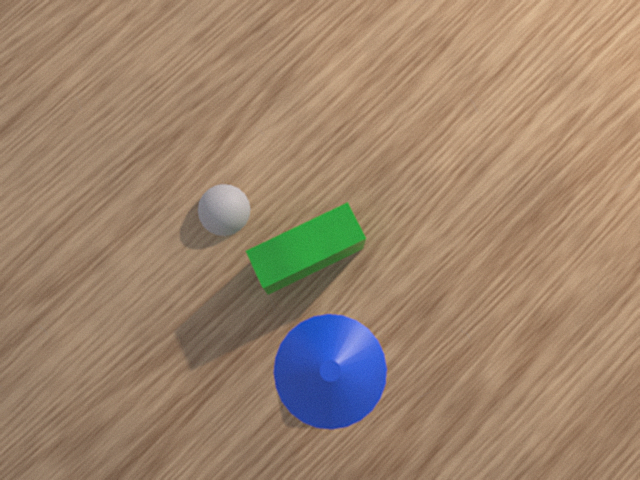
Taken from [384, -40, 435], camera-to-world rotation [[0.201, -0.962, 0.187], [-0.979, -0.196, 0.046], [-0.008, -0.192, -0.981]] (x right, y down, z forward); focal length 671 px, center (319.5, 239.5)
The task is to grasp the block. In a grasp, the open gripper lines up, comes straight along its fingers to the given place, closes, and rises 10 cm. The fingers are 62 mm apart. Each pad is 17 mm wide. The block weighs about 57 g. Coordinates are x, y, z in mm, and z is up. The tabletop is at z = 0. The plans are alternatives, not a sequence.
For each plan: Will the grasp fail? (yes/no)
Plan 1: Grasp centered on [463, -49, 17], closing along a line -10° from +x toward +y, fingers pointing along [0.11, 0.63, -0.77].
yes
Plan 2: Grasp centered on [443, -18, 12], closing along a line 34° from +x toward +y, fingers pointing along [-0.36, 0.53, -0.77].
no
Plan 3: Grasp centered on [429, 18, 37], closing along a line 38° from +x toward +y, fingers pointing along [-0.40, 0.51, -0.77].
no
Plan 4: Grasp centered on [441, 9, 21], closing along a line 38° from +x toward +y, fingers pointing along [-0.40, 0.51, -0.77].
no
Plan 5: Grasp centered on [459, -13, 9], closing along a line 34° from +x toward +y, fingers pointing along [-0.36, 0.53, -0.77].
no
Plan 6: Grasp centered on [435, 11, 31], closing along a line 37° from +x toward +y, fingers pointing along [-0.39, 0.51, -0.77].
no
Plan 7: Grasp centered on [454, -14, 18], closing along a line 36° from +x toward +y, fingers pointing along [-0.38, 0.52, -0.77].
no
